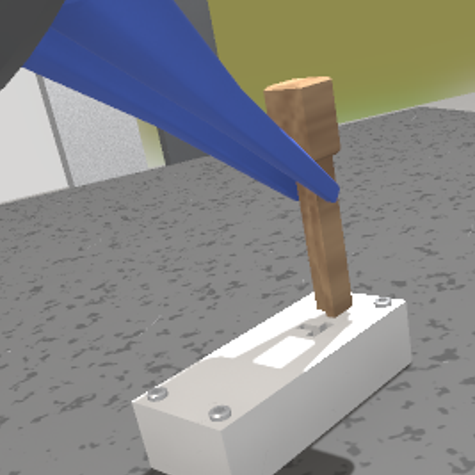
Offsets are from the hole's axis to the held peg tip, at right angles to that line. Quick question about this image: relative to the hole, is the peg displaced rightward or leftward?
It's displaced rightward.
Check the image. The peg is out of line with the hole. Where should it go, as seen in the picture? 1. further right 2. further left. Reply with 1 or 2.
2
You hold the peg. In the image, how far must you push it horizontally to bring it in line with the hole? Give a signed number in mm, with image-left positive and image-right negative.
+7.3 mm
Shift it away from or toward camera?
Toward
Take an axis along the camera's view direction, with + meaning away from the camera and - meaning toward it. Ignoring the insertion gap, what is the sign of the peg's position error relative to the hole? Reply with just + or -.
+
